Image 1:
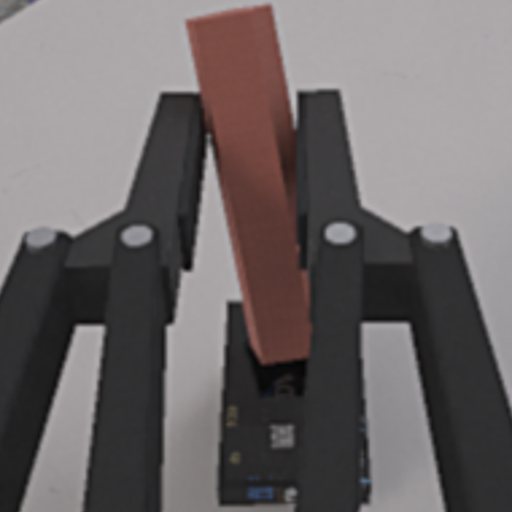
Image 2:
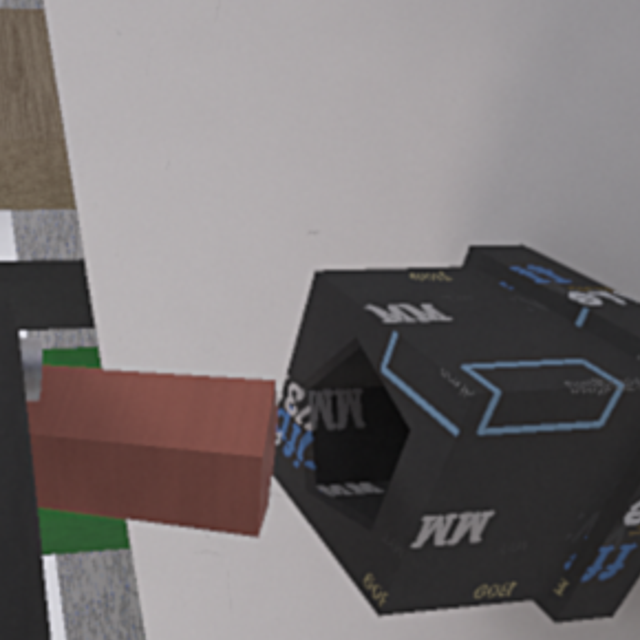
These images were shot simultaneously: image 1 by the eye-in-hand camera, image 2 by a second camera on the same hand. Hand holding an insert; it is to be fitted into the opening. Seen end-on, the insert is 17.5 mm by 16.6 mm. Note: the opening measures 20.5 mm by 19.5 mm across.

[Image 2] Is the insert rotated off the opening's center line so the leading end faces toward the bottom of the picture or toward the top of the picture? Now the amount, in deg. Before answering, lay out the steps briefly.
Leading end at (269, 459)
20 mm back along its center line: (98, 442)
If it were straight, that would be at (98, 470)
The difference has a component of 28.8 px toward the top of the picture
At about 8.6 px/mm, that's 28.8 / 8.6 = 3.3 mm
Its back end leans asin(3.3 / 20) = 9° that way, so its leading end points toward the bottom of the picture
Answer: Down, 9°
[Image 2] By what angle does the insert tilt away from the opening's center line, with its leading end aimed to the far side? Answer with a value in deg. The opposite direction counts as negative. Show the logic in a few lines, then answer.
If it were straight, the insert would be seen about 62° from end-on
It's seen about 94° from end-on
Its back end leans 94 - 62 = 32° to the far side, so its leading end points to the near side
Answer: -32
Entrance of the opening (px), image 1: (292, 358)
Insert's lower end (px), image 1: (292, 343)
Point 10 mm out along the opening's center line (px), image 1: (291, 331)
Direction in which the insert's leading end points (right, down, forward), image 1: [0.18, 0.97, 0.15]
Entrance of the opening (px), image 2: (344, 435)
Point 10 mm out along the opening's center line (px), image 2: (266, 440)
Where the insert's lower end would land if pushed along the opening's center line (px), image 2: (362, 453)
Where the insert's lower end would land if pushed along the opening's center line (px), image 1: (292, 375)
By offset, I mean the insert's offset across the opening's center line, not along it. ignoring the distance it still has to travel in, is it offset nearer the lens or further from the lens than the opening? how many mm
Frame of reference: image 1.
nearer the lens, 4.0 mm
